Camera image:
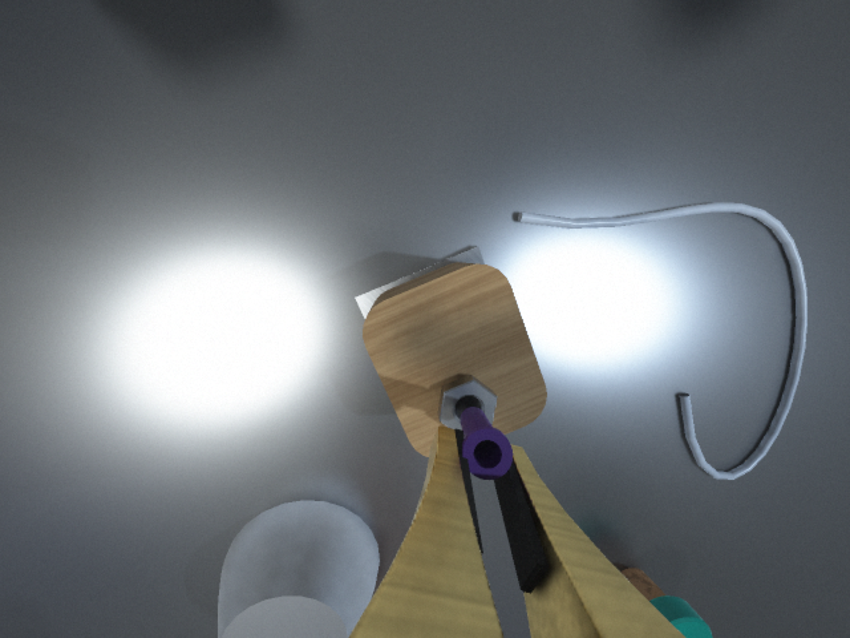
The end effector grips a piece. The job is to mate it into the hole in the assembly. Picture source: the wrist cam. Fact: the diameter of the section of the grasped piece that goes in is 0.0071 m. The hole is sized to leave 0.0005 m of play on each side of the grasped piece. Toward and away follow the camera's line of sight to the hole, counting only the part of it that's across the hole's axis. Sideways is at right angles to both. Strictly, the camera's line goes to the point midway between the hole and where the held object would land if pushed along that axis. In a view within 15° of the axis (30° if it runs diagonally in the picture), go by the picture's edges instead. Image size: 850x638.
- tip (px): (473, 420)
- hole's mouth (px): (468, 409)
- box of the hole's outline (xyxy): [454, 396, 482, 422]
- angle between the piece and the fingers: 24°
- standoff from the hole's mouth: 5.7 mm
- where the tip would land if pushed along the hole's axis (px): (468, 410)
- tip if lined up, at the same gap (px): (473, 419)
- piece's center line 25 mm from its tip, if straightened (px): (502, 484)

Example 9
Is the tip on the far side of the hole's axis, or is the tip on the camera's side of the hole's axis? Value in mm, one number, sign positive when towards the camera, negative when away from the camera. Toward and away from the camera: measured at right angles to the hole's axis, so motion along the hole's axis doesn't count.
-0.1

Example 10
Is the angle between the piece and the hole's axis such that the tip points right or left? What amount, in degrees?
0°

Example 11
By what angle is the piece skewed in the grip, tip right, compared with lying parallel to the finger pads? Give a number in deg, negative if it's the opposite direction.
9

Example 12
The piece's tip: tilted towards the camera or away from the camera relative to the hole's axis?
away

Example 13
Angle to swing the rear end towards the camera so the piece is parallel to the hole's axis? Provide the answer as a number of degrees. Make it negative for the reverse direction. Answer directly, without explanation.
-16
